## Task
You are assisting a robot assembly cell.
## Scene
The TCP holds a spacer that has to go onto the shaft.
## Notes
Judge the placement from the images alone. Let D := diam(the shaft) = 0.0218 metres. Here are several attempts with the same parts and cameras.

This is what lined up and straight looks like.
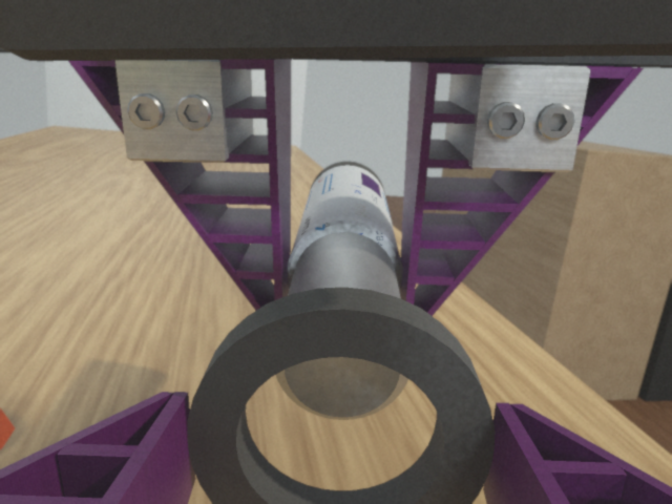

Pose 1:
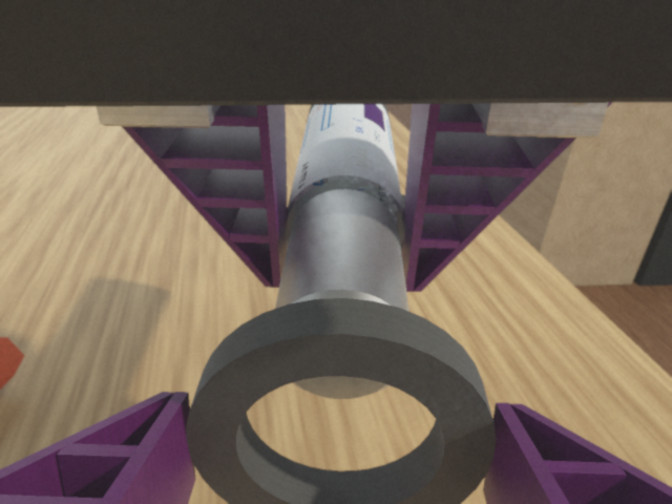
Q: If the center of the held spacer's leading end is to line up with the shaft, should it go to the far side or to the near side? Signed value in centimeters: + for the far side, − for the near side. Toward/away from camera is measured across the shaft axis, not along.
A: 0.0
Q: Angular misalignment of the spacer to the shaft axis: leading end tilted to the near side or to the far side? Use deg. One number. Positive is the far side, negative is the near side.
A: 0
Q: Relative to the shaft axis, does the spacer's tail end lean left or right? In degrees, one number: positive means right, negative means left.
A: 0
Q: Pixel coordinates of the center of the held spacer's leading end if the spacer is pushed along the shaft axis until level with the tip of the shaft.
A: [342, 356]
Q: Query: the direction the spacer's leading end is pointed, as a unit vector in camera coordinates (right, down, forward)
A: [0.03, -0.53, 0.85]

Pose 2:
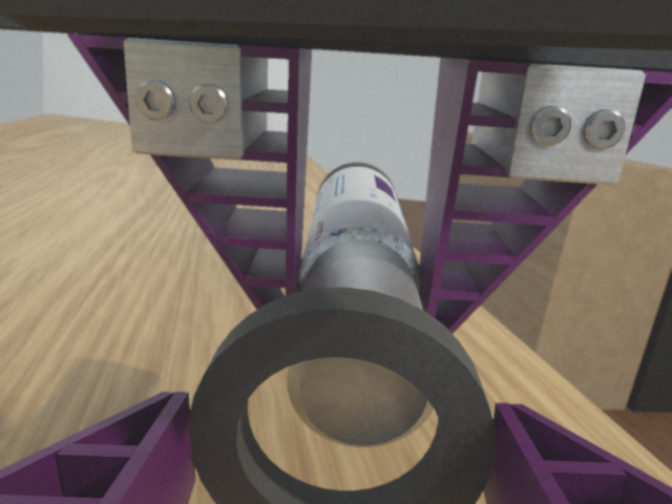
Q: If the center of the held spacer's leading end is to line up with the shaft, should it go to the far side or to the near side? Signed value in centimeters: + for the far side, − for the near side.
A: -0.1
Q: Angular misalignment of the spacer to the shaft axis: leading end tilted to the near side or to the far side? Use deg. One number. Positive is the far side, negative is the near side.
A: 0
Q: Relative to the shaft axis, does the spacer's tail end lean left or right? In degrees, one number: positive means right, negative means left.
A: -2
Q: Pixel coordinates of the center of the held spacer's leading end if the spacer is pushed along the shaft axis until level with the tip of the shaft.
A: [342, 399]
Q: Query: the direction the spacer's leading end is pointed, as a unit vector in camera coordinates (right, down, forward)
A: [0.06, -0.34, 0.94]

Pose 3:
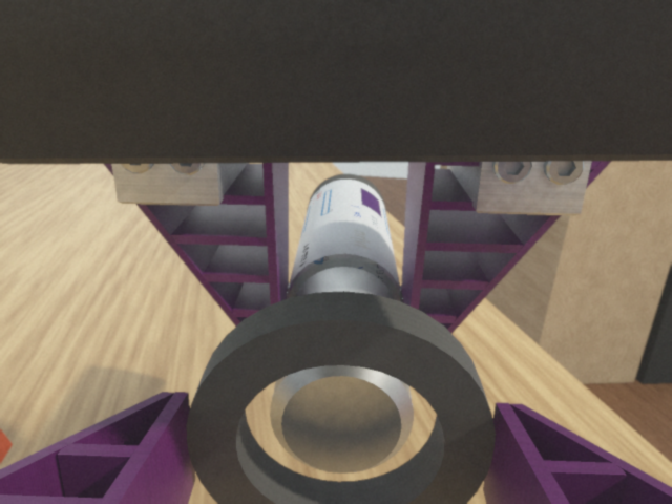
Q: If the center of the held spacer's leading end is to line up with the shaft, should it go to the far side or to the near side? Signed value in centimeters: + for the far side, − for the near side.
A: 0.7
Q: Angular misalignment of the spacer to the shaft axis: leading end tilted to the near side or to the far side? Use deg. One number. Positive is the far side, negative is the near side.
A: -4
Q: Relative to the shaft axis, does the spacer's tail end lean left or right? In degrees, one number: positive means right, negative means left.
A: 0
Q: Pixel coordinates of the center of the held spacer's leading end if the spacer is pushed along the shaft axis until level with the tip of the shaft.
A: [341, 384]
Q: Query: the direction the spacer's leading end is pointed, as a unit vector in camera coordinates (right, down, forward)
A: [0.02, -0.43, 0.90]

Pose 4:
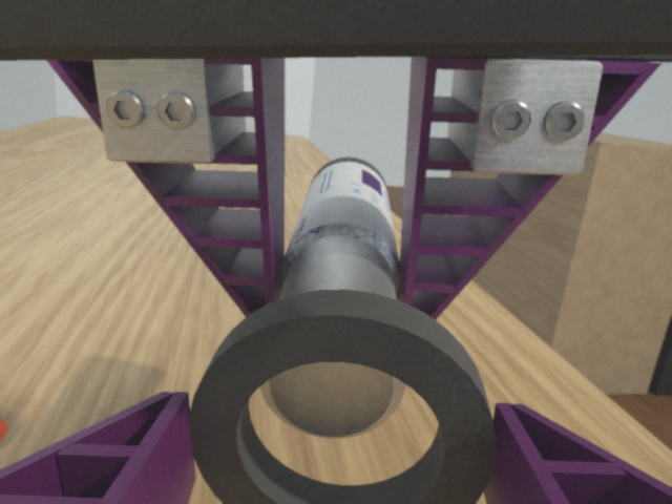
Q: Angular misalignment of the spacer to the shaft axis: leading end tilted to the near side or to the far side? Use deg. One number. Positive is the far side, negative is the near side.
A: -3
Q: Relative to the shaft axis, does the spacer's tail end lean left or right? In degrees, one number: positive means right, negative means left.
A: -2
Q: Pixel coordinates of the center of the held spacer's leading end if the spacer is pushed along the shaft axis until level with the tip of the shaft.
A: [344, 386]
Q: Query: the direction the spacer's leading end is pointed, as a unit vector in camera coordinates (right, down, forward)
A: [0.09, -0.39, 0.92]

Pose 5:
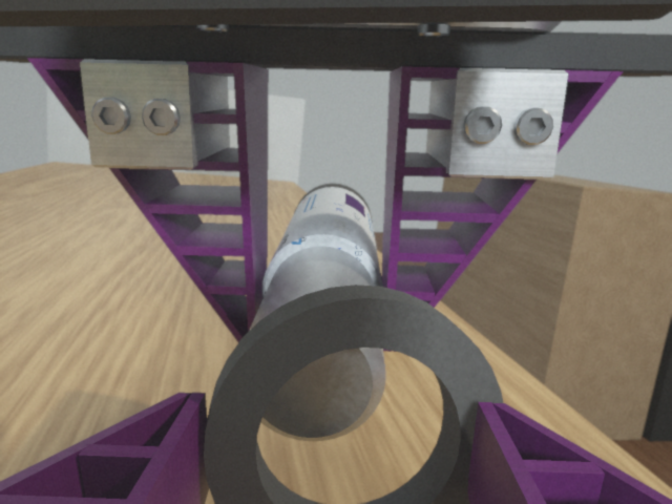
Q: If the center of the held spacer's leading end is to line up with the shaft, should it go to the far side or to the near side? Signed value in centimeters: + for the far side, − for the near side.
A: -0.2
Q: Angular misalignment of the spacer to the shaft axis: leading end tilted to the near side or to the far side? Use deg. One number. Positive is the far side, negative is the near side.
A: 5
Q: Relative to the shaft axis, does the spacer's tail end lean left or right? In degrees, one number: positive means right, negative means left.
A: 9
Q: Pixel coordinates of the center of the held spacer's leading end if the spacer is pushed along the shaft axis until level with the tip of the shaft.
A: [351, 397]
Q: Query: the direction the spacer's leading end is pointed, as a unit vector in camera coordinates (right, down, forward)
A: [-0.15, -0.19, 0.97]
